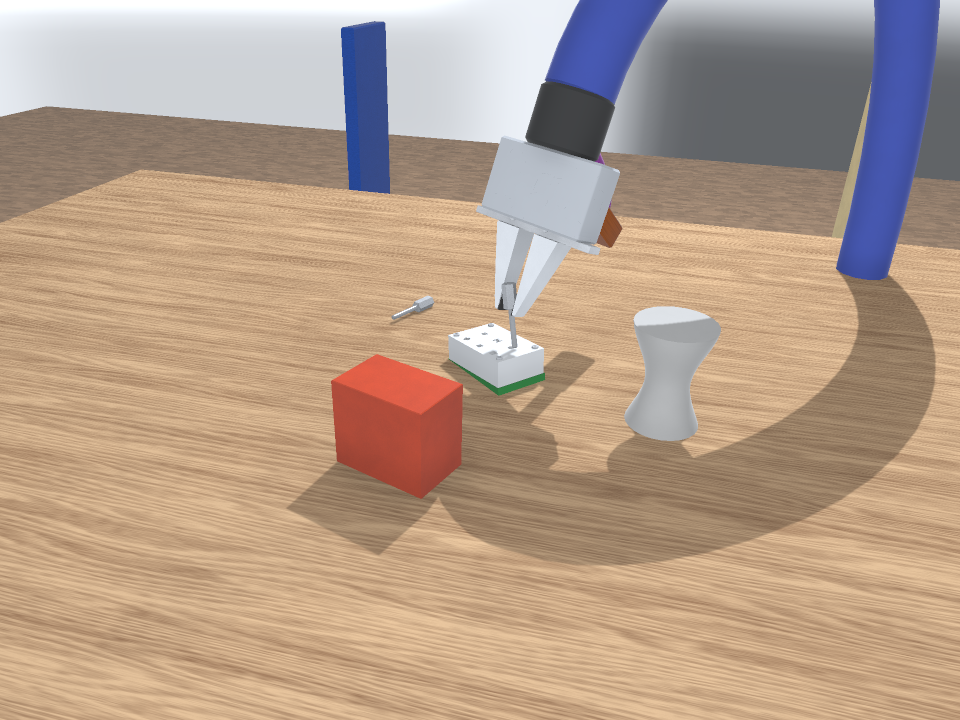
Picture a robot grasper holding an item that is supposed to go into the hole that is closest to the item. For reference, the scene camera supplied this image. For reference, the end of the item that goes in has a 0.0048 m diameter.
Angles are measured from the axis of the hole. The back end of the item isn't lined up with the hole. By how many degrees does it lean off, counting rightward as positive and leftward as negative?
-5°
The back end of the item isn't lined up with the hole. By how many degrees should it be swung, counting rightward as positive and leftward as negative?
+5°
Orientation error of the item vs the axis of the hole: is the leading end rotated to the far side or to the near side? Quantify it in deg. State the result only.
Near side, 6°
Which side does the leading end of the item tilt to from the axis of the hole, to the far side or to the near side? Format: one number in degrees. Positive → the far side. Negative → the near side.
-6
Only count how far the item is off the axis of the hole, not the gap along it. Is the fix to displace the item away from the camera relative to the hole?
Yes
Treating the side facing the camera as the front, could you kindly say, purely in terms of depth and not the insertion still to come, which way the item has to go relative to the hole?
Toward the back
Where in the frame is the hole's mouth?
(510, 347)
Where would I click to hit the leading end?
(514, 347)
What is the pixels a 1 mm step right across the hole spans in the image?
1.1
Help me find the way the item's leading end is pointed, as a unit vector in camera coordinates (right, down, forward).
[0.11, 0.95, 0.31]
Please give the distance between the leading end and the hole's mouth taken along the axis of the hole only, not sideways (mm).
2 mm
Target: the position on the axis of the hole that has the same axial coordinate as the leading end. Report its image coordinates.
(510, 345)
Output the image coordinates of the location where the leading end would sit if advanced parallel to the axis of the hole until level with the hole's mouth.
(514, 349)
